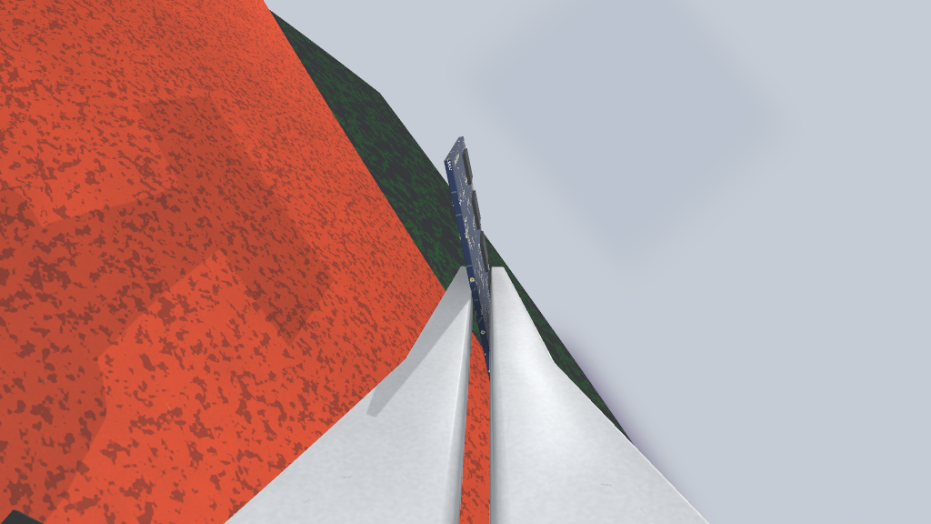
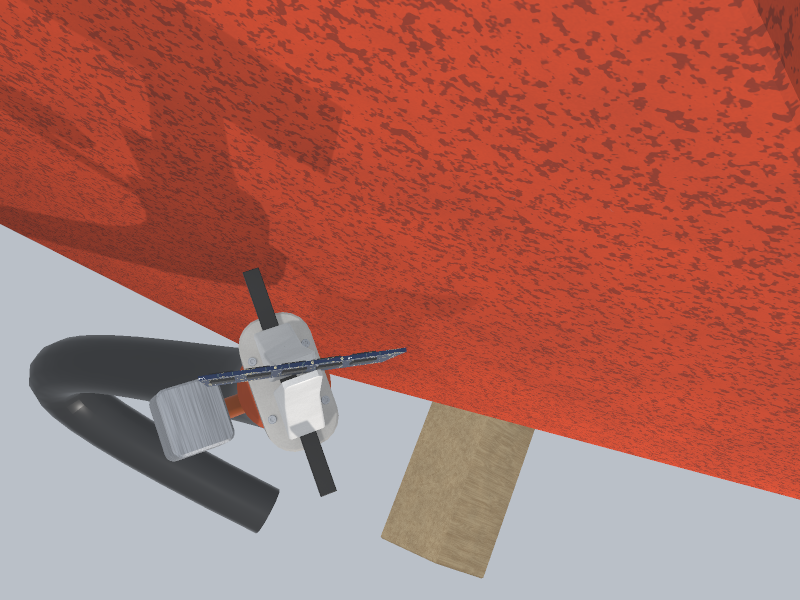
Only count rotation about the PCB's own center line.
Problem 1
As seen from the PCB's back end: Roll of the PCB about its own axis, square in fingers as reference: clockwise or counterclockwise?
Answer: Counterclockwise
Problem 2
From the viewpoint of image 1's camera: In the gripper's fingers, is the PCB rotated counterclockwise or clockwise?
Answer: Counterclockwise
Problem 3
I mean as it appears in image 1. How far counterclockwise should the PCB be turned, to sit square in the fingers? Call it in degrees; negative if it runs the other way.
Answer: -12
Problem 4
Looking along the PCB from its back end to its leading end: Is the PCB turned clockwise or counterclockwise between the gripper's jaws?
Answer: Counterclockwise
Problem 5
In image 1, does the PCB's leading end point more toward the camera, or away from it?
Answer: Away
